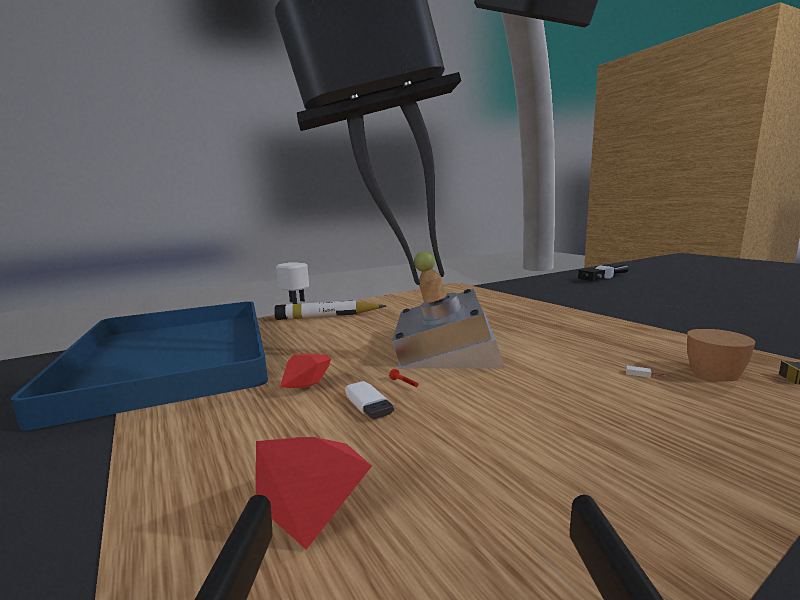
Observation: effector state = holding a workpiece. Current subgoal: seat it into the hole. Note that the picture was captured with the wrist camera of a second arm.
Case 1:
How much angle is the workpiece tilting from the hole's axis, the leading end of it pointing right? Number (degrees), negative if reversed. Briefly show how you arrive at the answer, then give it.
Leading end at (435, 299)
30 mm back along its center line: (423, 257)
If it were straight, that would be at (421, 258)
The difference has a component of 2.1 px right
At about 1.46 px/mm, that's 2.1 / 1.46 = 1.4 mm
Its tail end leans asin(1.4 / 30) = 3° that way, so its leading end points left
So: -3

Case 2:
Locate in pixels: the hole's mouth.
(438, 299)

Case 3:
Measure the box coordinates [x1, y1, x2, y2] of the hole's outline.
[427, 295, 449, 304]

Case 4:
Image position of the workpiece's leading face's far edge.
(434, 296)

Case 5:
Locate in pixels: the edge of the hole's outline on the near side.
(439, 302)

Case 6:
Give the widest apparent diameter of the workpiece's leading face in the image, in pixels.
22 px

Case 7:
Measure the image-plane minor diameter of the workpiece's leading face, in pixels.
4 px

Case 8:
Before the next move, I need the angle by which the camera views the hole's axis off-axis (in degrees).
77 degrees

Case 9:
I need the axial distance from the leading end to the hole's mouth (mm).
2.8 mm

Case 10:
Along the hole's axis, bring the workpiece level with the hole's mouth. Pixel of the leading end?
(436, 302)
